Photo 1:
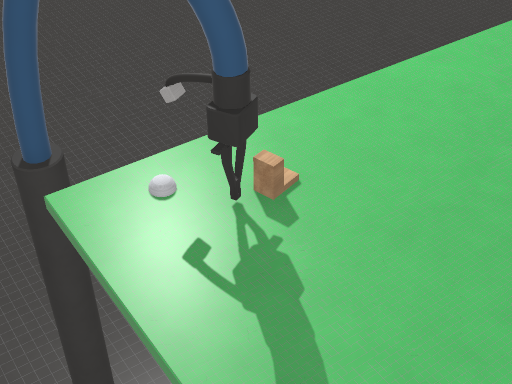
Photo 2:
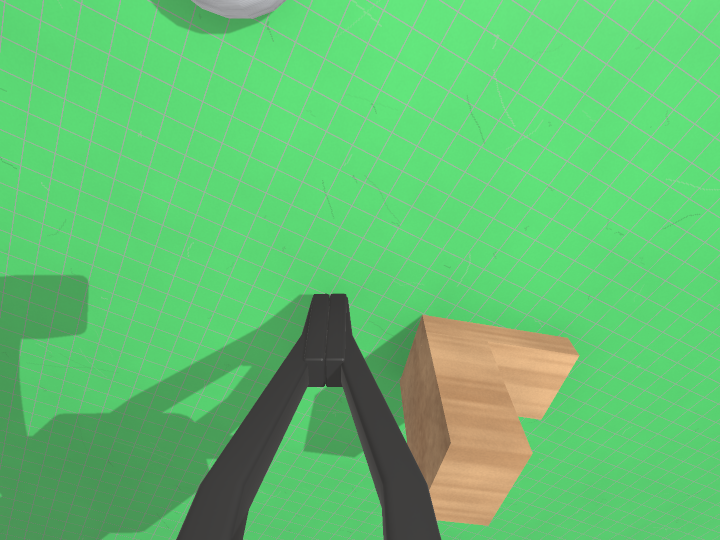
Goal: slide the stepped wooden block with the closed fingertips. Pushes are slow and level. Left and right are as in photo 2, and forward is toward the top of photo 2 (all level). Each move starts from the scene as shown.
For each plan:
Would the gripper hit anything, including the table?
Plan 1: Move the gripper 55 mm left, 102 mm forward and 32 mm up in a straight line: No.
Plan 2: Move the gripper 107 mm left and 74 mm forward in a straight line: No.
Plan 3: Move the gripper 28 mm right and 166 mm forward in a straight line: No.
